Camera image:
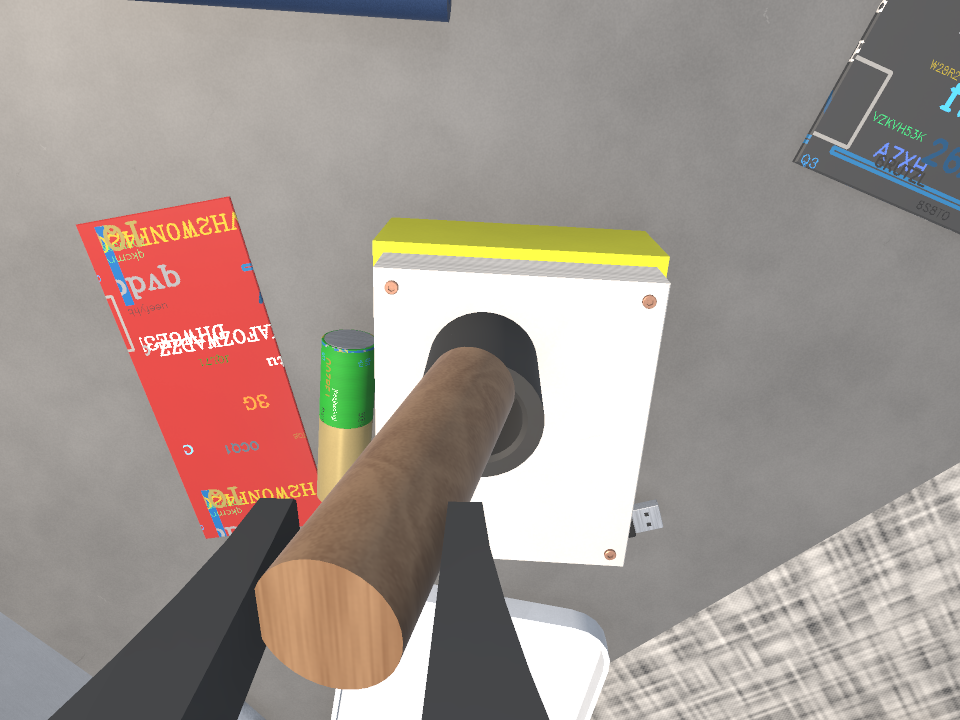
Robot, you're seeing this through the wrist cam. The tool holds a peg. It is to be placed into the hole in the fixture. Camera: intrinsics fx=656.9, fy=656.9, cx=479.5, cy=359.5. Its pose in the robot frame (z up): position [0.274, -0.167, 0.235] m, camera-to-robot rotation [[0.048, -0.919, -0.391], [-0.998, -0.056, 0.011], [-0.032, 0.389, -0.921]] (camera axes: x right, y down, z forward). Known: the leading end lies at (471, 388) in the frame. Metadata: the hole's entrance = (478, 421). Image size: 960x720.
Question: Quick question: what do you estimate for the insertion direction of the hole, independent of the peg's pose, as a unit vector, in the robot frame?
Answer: [0.00, 0.00, -1.00]
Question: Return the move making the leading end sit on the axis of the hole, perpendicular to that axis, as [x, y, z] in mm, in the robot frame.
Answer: [-12.7, -2.2, 0.0]
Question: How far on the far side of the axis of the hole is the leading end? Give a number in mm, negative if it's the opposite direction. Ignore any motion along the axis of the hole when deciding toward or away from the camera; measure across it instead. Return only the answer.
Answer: -12.6
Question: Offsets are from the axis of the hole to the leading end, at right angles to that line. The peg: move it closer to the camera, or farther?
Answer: Farther
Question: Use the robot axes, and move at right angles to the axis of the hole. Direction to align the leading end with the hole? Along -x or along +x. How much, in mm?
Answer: -x, 12.7 mm
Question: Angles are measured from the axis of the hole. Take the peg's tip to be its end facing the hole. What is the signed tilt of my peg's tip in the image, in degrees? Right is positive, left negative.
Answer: 12°
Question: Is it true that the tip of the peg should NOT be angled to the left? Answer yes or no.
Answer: no
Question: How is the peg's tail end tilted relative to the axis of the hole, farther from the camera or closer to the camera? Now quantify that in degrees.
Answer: 0°
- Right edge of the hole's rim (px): (522, 425)
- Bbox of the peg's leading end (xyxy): [428, 346, 514, 428]
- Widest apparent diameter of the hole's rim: 88 px
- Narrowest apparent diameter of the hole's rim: 77 px
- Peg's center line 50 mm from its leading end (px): (397, 509)
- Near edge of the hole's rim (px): (482, 381)
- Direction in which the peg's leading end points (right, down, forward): [0.23, -0.36, 0.91]
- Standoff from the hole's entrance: 7.8 mm
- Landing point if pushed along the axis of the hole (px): (472, 374)
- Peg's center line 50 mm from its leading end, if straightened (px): (457, 520)
